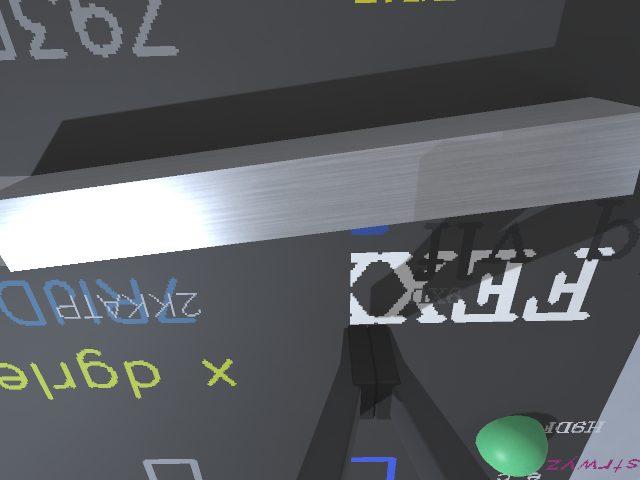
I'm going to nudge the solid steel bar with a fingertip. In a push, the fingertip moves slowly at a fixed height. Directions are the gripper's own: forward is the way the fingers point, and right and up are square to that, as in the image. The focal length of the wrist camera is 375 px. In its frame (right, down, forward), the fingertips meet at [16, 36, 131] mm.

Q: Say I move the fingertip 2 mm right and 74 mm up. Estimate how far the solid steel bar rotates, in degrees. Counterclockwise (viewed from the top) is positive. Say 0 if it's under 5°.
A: 22

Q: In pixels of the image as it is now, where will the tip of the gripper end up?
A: [384, 123]

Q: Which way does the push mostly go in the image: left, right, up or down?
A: up

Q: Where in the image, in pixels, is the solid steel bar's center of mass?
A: [300, 184]

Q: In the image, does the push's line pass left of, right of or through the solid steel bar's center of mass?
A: Right of it
